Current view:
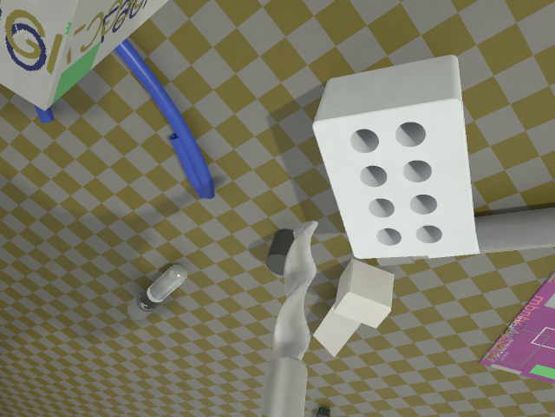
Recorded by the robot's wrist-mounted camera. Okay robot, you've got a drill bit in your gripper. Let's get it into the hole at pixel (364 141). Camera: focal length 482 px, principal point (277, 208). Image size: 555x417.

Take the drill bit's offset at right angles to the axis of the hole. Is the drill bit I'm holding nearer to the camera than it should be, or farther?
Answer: It's farther than it should be.
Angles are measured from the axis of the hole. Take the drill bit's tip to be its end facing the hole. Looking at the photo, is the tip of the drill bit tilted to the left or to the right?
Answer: To the left.
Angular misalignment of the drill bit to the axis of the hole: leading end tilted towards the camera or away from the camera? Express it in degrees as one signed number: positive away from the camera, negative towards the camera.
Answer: 5.2
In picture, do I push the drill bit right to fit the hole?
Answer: Yes
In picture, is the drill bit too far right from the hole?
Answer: No
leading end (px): (305, 228)
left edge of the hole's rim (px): (350, 138)
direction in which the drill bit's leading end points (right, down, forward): [0.13, -0.61, 0.78]
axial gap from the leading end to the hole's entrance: 34.3 mm
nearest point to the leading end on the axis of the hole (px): (351, 208)
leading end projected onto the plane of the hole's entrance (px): (323, 162)
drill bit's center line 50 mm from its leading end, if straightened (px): (264, 375)
